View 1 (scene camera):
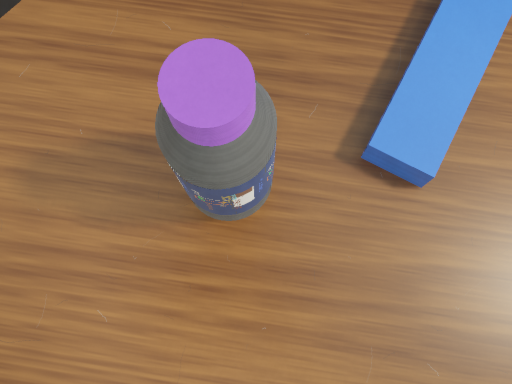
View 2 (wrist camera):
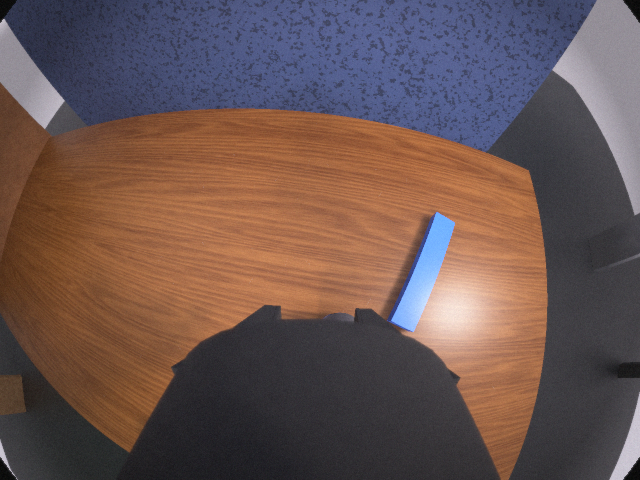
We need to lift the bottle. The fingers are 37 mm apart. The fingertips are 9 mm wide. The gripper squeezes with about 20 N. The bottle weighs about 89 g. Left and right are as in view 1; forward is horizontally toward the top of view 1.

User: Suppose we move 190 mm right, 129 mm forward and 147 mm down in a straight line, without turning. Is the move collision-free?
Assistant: Yes.
